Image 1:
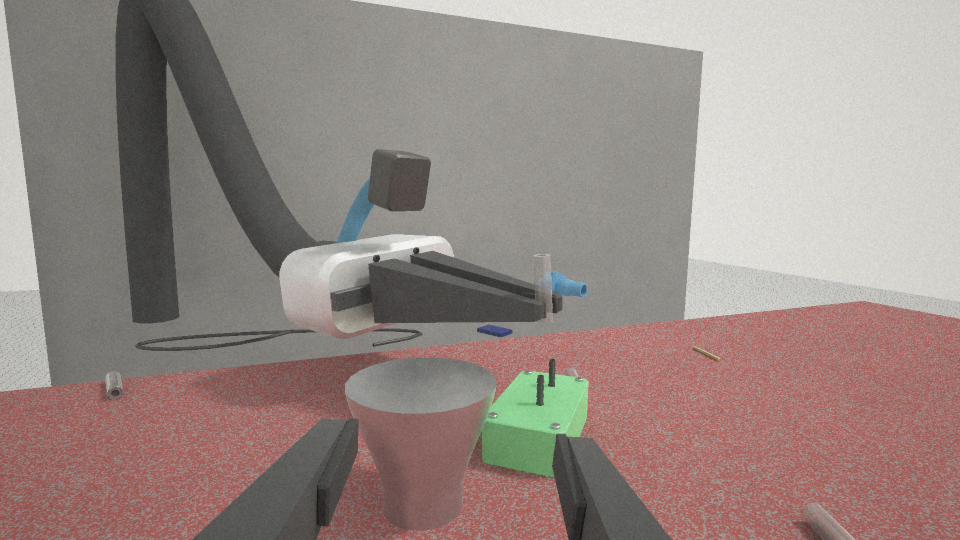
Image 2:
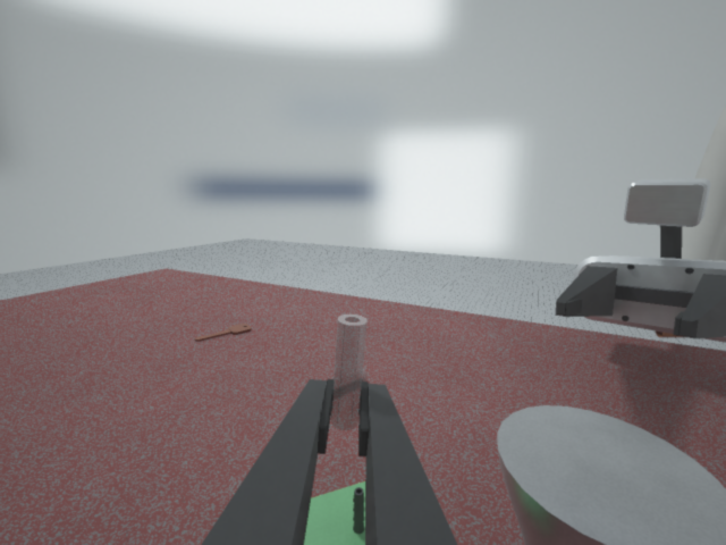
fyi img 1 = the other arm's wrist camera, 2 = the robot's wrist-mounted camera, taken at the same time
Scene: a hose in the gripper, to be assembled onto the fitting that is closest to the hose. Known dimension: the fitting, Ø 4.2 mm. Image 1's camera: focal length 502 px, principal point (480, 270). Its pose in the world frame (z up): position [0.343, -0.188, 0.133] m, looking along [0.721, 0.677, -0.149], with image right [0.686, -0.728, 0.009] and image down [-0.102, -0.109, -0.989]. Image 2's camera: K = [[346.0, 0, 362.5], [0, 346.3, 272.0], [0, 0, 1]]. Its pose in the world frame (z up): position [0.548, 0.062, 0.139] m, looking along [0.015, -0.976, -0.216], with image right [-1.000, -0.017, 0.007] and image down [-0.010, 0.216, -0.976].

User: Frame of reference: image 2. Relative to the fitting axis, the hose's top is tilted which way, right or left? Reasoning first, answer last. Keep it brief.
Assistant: Lower end at (344, 421)
30 mm back along its center line: (351, 335)
If it were straight, that would be at (344, 334)
The difference has a component of 7.2 px right
At about 3.31 px/mm, that's 7.2 / 3.31 = 2.2 mm
Its top leans asin(2.2 / 30) = 4° that way, so its lower end points left
So: right
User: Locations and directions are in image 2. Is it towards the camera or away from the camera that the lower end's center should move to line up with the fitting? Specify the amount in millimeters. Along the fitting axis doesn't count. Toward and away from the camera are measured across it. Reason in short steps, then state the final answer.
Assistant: Image 2: lower end at (344, 421), fitting at (358, 491)
Image 1: lower end at (544, 321), fitting at (540, 375)
Let g be the gap along the axis, d the offset away from image 2's camera, and s the offset to the right in image 2
s ≈ -4.8 mm
In image 2 it looks 18.9 mm out along the axis: 0.71 g + 0.7 d + 0.02 s = 18.9
In image 1 it looks 28.3 mm out along the axis: 0.94 g - 0.19 d - 0.29 s = 28.3
Solving: g = 28.3 mm, d = -1.6 mm
So: away, 1.6 mm
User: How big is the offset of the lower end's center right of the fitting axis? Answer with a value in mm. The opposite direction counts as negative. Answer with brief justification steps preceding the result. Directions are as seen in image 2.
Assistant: Lower end at (344, 421), fitting at (358, 491)
Gap along the axis ≈ 28.4 mm
Pushed straight on, it lands at (344, 495)
Its miss has a component of 14.0 px left
Scale that way ≈ 2.92 px/mm
Offset = 14.0 / 2.92 = 4.8 mm
So: -4.8
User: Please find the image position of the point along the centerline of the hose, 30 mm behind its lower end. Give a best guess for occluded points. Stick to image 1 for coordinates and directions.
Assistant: (542, 265)
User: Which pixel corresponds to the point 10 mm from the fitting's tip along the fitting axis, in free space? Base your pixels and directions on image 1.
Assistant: (541, 357)
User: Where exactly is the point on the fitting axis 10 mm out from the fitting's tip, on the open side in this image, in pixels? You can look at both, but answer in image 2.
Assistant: (359, 466)
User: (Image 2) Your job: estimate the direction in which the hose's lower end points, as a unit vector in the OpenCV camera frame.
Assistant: [-0.08, 0.97, 0.24]
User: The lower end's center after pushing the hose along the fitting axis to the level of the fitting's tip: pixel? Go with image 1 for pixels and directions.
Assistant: (543, 372)
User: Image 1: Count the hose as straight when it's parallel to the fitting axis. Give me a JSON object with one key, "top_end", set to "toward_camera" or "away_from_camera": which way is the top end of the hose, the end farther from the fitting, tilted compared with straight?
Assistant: {"top_end": "toward_camera"}
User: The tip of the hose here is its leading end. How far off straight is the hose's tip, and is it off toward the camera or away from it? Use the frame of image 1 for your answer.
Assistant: 3°, away from the camera
